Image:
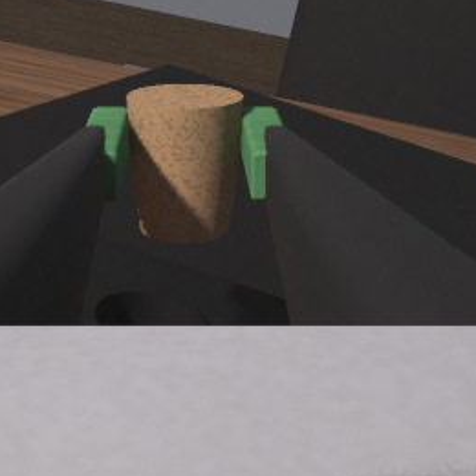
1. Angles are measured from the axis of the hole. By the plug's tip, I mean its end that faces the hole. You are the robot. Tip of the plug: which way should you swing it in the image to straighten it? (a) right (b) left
b
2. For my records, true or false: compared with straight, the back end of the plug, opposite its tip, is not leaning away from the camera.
False
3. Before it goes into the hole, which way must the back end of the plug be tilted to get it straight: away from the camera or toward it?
The back end must be tilted 4° toward the camera.
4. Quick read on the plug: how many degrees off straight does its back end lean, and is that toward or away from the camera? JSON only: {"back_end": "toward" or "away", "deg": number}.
{"back_end": "away", "deg": 4}
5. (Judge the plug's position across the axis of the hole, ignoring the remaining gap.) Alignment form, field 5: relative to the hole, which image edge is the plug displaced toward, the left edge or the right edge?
Right edge
